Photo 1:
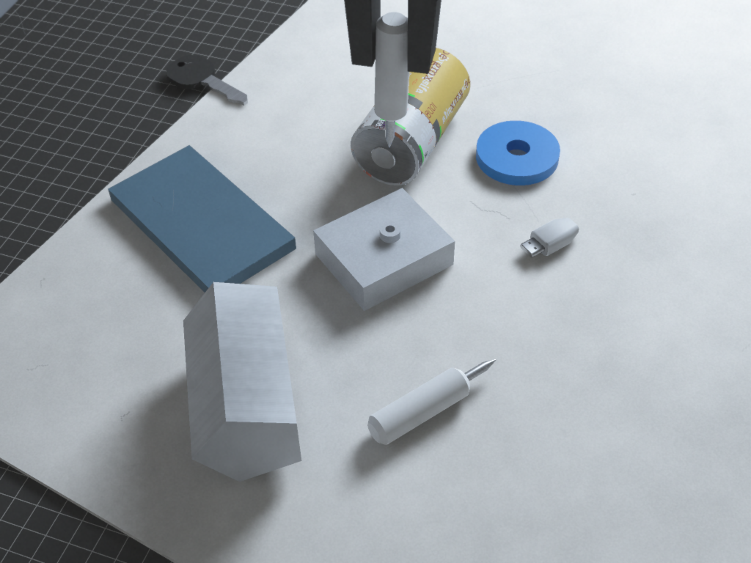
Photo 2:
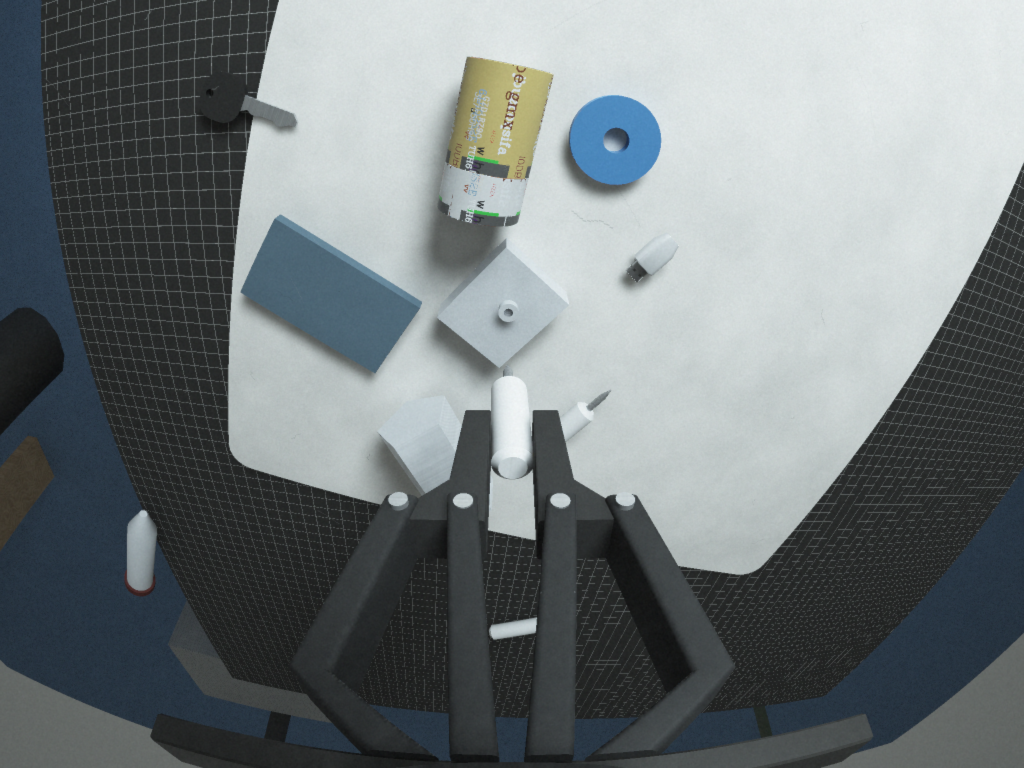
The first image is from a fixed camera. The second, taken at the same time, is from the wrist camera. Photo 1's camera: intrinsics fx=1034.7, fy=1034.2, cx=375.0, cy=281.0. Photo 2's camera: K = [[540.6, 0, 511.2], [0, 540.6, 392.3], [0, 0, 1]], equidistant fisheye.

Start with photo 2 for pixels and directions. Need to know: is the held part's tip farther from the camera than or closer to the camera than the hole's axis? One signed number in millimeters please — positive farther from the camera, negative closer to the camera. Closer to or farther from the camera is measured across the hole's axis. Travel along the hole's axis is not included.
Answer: -0.2
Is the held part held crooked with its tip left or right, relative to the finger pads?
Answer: Left
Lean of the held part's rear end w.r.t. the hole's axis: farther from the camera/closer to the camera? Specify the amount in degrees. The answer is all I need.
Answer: 1° closer
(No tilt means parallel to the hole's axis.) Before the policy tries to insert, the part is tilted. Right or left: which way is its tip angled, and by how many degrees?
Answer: Left, 2 degrees
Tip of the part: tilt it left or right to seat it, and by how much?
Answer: Right by 2°
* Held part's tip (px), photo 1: (389, 146)
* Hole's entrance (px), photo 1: (390, 228)
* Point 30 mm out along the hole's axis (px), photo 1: (389, 174)
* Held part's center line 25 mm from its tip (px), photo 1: (391, 93)
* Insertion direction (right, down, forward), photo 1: [0.02, 0.66, 0.75]
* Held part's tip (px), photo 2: (507, 365)
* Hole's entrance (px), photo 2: (508, 312)
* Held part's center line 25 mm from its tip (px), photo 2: (509, 404)
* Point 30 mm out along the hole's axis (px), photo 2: (507, 346)
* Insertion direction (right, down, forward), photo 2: [0.00, -0.56, 0.83]
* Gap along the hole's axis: 43.9 mm
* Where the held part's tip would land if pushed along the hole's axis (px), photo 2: (508, 312)
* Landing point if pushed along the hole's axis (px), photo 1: (390, 228)
